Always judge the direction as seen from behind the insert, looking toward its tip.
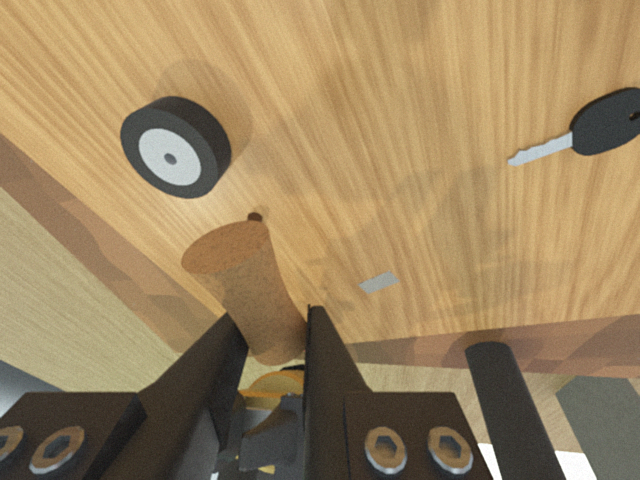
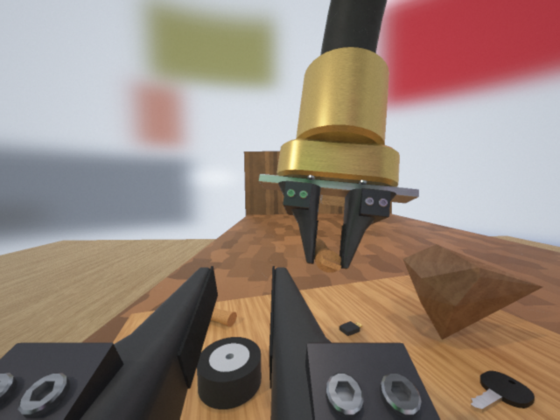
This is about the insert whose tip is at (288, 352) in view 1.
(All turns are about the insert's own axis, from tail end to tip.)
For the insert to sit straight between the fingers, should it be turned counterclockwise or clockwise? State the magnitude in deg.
Clockwise, 15.8°

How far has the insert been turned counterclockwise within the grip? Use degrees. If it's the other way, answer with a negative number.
15.8

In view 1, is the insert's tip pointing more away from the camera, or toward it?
Away
